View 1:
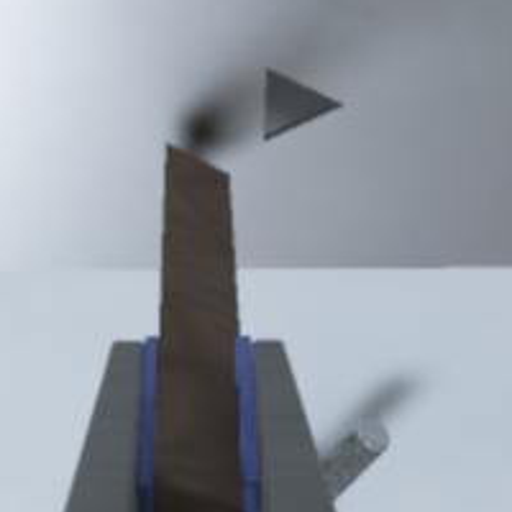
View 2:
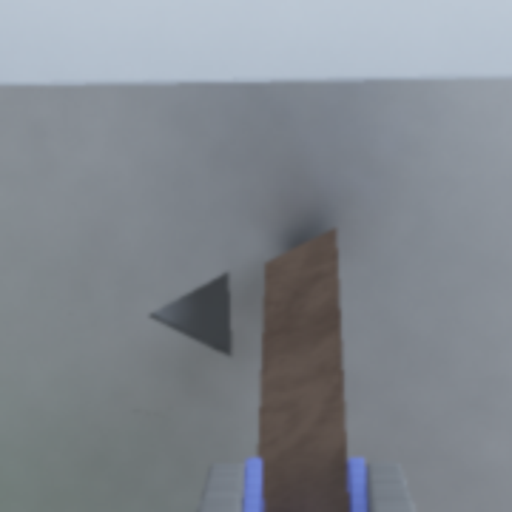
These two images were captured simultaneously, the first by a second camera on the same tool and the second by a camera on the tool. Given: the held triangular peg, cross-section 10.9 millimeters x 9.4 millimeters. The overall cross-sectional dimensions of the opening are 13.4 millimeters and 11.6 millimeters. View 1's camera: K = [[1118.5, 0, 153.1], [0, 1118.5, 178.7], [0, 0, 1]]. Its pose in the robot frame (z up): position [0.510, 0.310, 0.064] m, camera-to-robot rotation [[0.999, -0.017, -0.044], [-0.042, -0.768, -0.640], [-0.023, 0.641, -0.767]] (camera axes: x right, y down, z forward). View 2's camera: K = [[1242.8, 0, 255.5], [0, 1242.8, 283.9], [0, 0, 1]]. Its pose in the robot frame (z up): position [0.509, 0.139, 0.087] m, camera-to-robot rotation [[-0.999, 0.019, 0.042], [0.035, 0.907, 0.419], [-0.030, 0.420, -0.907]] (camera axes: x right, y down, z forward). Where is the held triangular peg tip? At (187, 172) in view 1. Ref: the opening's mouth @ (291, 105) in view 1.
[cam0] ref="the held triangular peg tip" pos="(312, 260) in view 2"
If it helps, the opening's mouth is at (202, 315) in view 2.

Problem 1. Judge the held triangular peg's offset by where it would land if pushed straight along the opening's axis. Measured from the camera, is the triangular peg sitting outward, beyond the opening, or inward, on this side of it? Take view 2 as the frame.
Inward

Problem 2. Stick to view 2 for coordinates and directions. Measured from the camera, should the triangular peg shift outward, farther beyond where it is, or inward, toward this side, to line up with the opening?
Outward

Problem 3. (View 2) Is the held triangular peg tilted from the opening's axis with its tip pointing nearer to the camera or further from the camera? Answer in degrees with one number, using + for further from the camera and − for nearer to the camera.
-10.6

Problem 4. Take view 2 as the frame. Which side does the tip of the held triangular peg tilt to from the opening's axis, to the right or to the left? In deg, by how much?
0.8 degrees left

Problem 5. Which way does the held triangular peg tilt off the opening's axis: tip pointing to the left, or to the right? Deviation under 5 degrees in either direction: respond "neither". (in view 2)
neither
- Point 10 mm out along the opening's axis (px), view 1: (297, 148)
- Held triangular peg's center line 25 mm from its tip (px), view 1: (187, 266)
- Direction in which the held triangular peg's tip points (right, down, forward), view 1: [0.03, -0.49, 0.87]
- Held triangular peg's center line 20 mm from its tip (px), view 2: (314, 354)
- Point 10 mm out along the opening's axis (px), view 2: (197, 349)
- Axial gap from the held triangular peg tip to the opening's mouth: 0.32 cm
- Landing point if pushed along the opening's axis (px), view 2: (312, 250)
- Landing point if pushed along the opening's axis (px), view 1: (187, 158)

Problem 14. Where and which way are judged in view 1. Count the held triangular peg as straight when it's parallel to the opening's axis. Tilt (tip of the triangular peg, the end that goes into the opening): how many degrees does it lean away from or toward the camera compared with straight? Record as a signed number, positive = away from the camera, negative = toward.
10.6°
